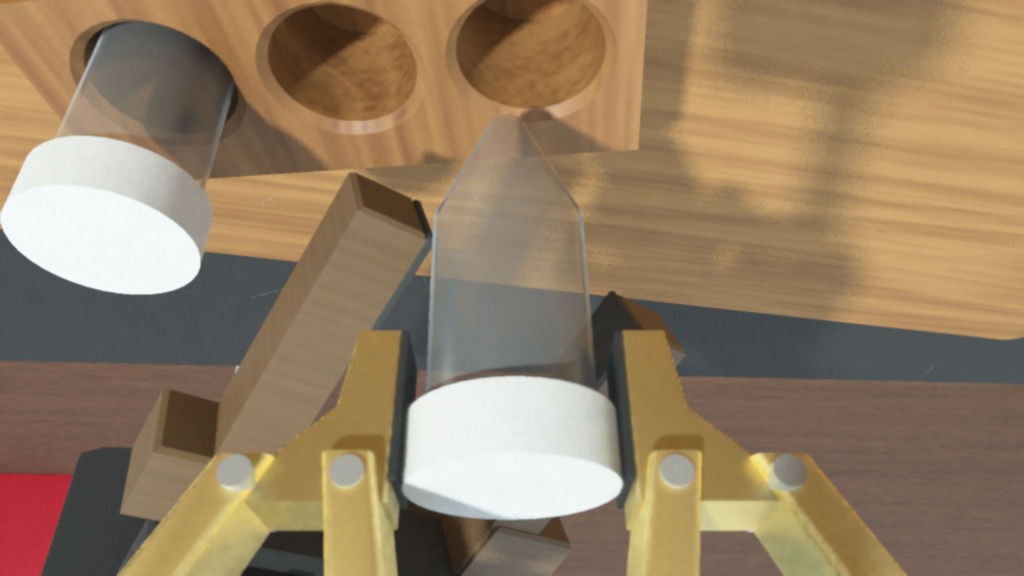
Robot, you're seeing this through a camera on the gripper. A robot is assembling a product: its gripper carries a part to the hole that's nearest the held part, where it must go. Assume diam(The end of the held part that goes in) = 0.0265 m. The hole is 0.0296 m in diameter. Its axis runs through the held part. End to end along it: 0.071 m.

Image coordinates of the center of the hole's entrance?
(530, 59)
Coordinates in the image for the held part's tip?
(506, 126)
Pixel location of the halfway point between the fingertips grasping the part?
(511, 351)
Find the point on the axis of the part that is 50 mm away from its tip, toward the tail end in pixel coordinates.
(510, 358)
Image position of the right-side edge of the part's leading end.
(523, 125)
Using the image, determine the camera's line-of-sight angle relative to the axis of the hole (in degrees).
40 deg
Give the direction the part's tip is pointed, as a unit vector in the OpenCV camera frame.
[-0.01, -0.85, 0.52]
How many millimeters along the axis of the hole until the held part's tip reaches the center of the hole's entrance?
12.3 mm
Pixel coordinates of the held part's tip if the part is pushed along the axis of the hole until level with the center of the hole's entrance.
(506, 82)
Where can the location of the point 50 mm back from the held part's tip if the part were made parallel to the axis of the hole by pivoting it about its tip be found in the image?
(506, 353)
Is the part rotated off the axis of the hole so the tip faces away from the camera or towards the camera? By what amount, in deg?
towards, 2 deg
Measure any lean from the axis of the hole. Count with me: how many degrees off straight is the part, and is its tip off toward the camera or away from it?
2 degrees, toward the camera.
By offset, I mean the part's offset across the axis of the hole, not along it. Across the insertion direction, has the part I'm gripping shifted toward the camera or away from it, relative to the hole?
It has shifted away from the camera.
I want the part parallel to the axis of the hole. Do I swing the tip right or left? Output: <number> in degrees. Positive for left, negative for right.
-1
